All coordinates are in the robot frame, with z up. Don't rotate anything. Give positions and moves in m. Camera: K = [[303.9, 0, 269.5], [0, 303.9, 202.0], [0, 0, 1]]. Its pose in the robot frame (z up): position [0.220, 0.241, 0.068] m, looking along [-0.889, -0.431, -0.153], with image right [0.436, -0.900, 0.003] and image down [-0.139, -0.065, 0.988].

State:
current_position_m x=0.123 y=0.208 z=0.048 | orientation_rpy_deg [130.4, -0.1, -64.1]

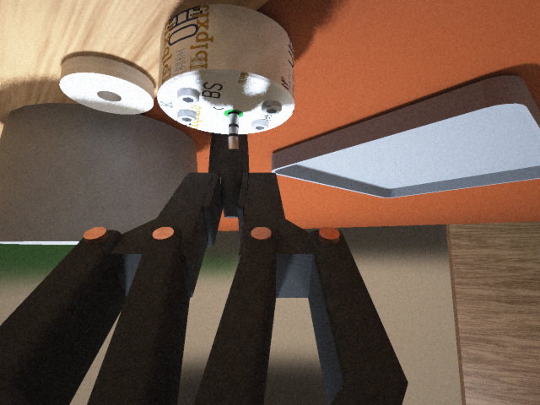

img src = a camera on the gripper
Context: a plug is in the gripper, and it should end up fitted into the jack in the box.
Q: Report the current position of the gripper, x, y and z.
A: x=0.123 y=0.208 z=0.048
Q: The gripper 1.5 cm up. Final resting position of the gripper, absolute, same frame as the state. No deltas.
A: x=0.123 y=0.208 z=0.063
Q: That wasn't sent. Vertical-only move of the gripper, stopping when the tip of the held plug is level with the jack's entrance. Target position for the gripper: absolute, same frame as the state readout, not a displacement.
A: x=0.123 y=0.208 z=0.048
